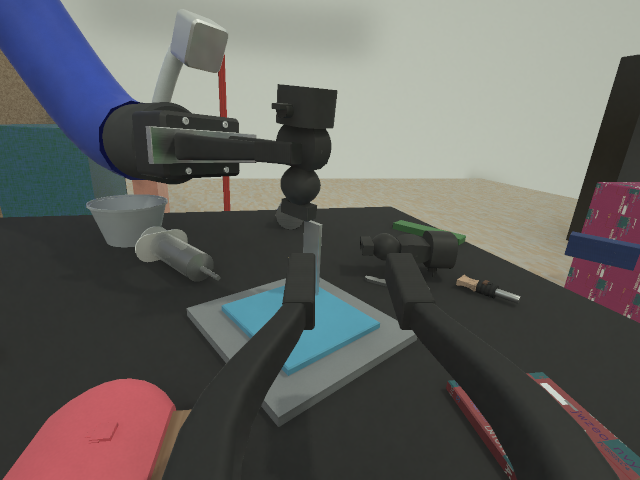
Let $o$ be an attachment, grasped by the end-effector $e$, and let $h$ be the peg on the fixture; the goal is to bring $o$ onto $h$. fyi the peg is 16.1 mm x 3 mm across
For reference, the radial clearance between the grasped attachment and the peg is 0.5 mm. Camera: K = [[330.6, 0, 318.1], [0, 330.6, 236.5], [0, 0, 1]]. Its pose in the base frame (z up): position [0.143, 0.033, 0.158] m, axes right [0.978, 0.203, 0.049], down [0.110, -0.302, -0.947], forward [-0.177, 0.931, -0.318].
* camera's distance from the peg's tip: 21.5 cm
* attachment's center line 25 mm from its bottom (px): (300, 177)

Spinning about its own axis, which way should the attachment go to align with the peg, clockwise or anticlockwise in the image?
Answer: It should go clockwise.

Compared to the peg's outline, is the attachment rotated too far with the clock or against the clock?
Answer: against
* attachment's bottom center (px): (298, 215)
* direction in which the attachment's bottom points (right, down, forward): [-0.09, 0.91, 0.41]
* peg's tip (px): (313, 222)
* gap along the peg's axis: 3.9 mm
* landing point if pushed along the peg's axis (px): (298, 221)

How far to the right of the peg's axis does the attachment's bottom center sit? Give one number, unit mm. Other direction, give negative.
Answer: -9.8

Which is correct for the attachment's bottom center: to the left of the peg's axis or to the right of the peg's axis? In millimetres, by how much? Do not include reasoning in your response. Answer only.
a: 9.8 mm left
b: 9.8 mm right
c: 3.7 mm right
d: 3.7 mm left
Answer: a
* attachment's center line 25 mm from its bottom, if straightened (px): (299, 176)

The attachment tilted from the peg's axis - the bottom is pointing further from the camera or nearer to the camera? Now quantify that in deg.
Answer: further, 6°

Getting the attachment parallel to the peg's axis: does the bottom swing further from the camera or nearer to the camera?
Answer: nearer

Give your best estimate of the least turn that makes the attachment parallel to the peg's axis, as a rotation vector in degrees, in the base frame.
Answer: [-5, -4, 0]

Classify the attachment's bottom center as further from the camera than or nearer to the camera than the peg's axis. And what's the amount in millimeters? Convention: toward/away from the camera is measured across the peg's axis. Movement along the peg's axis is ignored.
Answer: Can't tell exactly from this view: somewhere between 4.0 mm nearer and 6.0 mm further. I'd look again from closer, or from another side.

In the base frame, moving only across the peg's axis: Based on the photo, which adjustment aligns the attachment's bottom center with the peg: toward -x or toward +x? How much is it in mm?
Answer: +x, 9.8 mm

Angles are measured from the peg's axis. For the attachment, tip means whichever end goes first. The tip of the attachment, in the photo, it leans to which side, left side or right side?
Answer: left

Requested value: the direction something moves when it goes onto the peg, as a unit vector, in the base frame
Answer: [0.00, 0.00, -1.00]

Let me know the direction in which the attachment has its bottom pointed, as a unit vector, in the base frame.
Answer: [-0.06, 0.08, -0.99]
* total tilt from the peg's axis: 6°
